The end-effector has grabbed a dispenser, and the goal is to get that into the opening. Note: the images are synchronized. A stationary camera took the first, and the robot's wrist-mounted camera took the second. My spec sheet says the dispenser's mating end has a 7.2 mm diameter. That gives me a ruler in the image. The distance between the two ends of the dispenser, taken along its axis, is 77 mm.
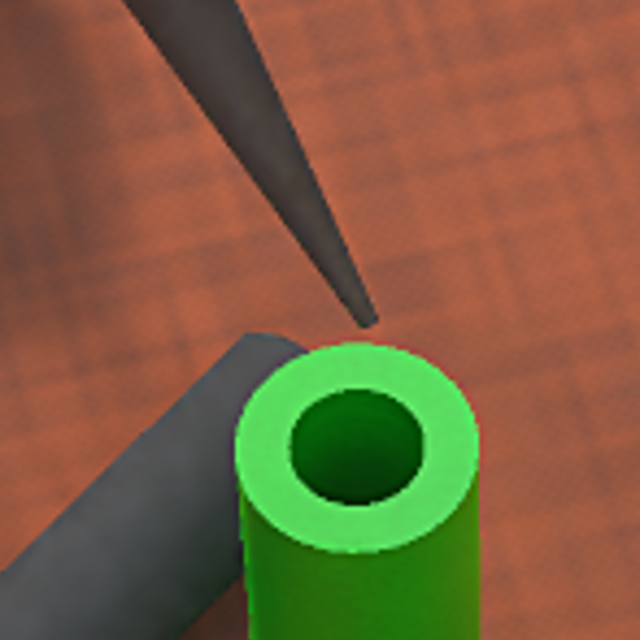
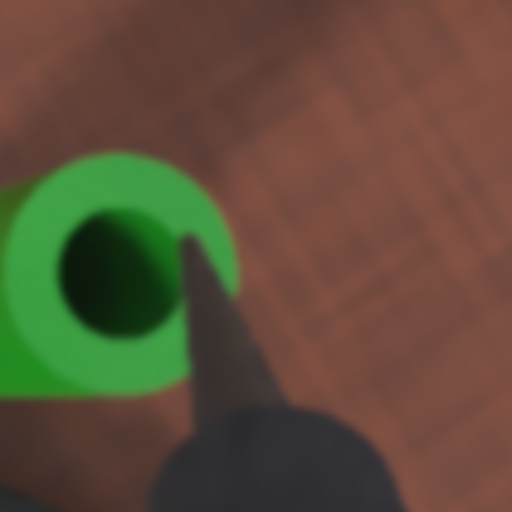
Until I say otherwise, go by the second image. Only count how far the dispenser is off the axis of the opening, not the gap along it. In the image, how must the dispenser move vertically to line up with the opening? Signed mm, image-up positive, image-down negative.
-1.2 mm

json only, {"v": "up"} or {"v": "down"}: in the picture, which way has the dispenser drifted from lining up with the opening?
{"v": "up"}

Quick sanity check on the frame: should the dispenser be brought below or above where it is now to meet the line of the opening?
Below

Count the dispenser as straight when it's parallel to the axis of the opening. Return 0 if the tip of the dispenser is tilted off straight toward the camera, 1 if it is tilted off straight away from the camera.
1

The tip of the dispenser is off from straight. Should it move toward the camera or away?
toward

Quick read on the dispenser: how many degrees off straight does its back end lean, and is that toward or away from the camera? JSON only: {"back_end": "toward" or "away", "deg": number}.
{"back_end": "toward", "deg": 16}

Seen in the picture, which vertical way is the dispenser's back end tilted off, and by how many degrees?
Down, 24°

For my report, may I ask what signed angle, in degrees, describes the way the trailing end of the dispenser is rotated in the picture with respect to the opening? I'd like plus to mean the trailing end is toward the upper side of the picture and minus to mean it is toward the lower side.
-24°
